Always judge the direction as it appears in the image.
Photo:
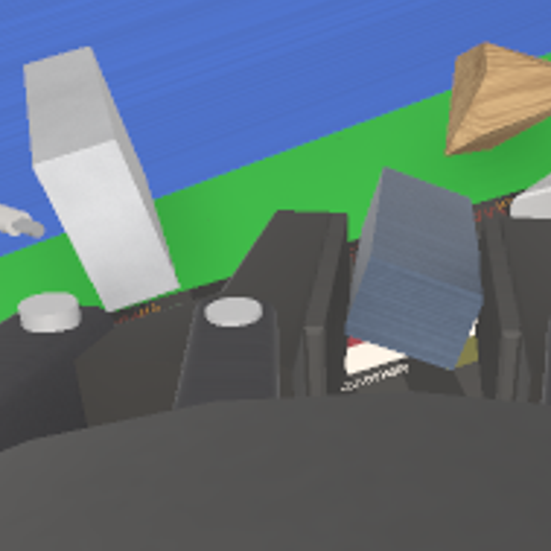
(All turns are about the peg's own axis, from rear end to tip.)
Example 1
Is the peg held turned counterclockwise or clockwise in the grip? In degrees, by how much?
Clockwise, 19 degrees

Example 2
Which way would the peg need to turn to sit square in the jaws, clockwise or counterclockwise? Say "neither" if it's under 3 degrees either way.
Counterclockwise
